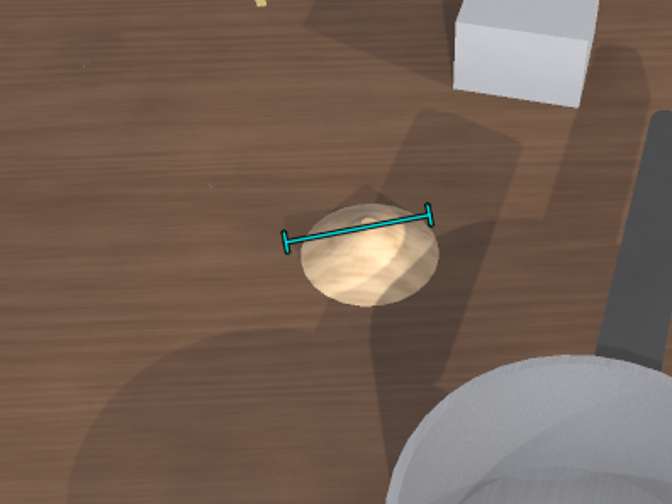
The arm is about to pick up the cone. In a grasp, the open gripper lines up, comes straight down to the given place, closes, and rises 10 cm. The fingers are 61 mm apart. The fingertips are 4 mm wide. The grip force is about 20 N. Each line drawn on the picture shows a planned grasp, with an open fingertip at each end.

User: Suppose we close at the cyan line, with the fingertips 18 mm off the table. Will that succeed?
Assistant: No
